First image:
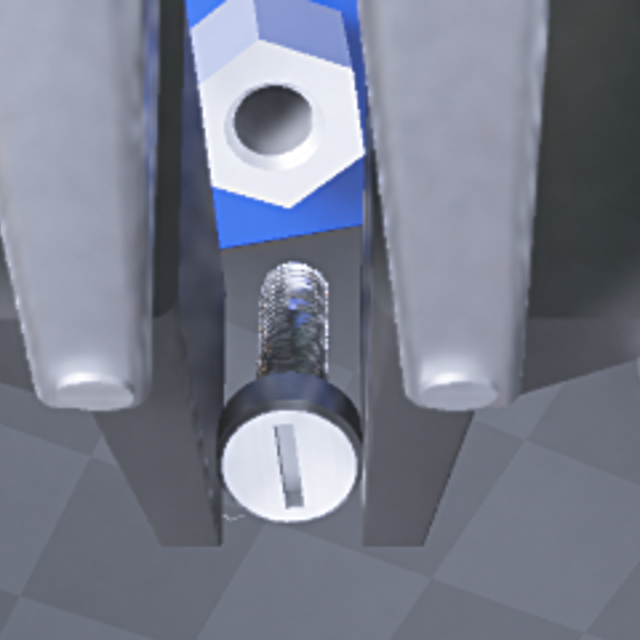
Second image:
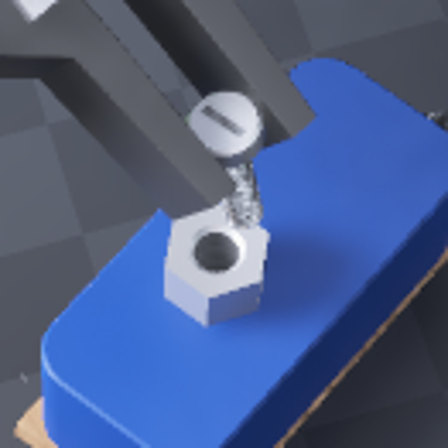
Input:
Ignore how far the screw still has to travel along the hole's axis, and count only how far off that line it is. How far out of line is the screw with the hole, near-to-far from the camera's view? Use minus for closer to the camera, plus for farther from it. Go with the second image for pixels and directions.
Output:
-3.2 mm
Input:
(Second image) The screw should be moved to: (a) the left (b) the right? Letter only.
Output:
a
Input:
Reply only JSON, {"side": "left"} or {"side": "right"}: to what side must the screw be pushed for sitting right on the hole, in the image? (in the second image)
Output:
{"side": "left"}
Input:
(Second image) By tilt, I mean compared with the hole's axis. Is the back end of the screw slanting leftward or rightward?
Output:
It slants leftward.
